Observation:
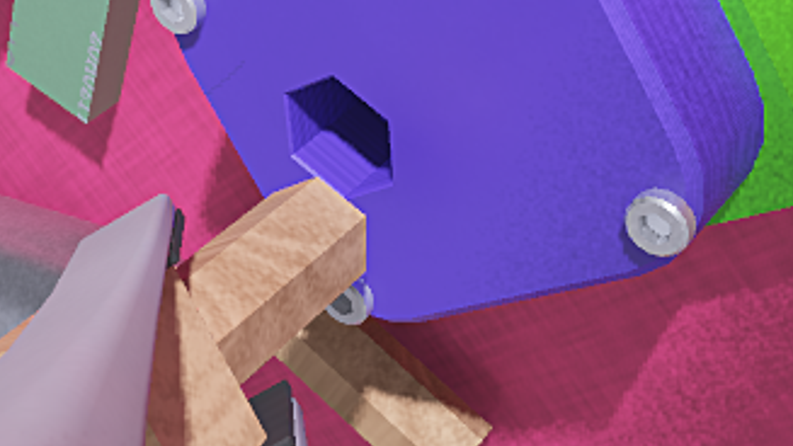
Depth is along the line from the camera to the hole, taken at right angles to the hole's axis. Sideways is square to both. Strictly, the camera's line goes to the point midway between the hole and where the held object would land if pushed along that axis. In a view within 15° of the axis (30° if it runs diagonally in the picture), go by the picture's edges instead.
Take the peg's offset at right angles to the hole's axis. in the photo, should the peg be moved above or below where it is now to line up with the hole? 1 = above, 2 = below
1
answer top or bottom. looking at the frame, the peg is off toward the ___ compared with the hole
bottom
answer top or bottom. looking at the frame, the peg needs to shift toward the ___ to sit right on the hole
top
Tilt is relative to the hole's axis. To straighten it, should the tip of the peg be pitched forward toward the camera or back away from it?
The tip should be pitched forward toward the camera.
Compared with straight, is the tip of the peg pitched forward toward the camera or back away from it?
The tip is pitched back away from the camera.
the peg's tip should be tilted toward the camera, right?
yes
